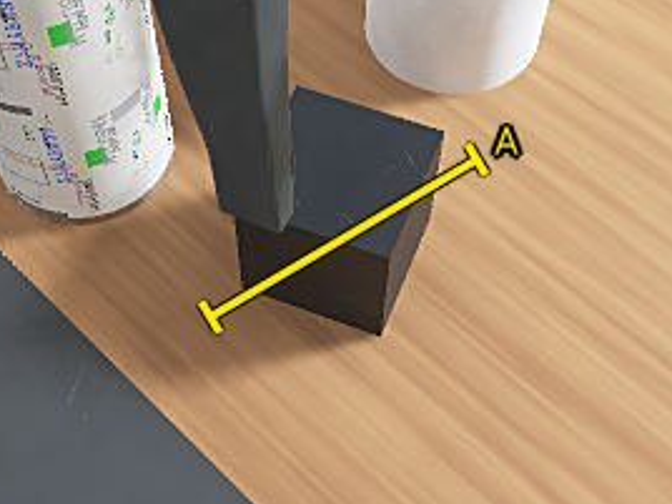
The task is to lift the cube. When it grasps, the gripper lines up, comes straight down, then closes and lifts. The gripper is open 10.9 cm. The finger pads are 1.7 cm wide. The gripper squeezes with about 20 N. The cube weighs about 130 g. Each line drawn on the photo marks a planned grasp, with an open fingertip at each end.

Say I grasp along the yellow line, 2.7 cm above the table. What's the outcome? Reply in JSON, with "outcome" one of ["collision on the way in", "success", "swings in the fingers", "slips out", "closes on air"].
{"outcome": "success"}
